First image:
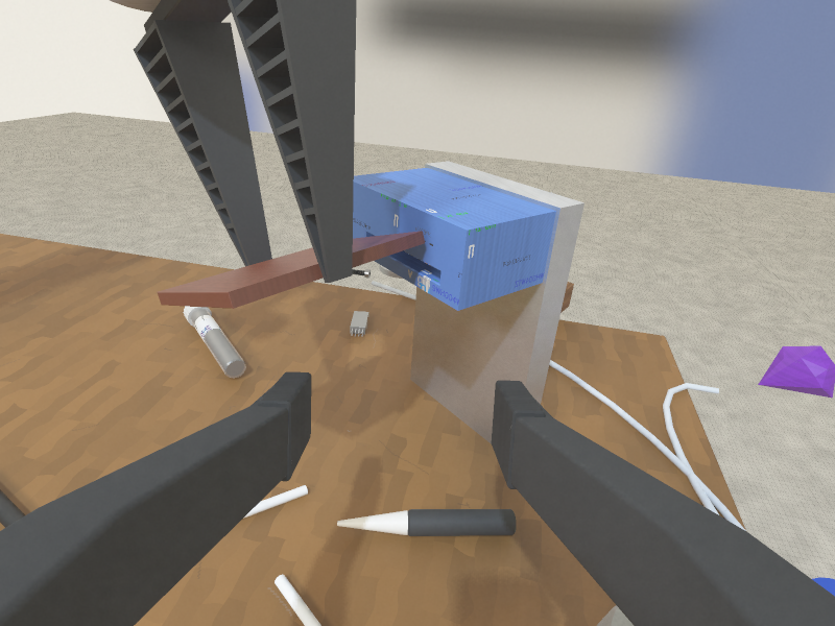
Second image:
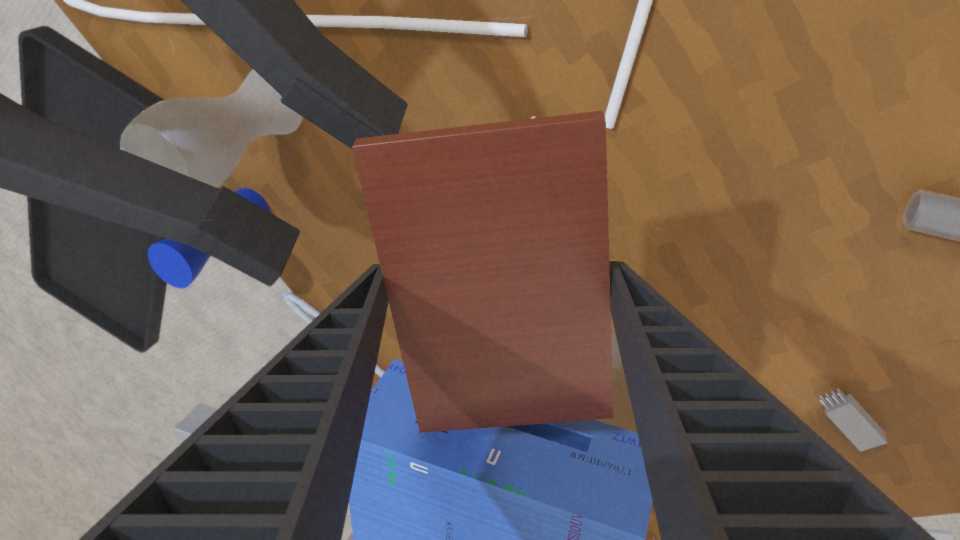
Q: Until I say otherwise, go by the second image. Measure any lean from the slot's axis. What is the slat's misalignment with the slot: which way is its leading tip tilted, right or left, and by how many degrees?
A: Right, 9.8 degrees

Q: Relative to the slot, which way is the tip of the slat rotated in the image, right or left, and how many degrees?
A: Right, 9.8 degrees

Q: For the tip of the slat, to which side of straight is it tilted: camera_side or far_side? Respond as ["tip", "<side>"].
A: ["tip", "camera_side"]

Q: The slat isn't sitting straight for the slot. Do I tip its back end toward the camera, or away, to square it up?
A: Toward

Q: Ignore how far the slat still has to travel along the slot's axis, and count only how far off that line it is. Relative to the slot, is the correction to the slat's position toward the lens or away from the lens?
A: Away from the lens

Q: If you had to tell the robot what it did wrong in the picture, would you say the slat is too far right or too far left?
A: I'd say it's too far right.

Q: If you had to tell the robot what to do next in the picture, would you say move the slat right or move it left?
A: I'd say move it left.

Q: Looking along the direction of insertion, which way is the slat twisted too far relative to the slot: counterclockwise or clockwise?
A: counterclockwise
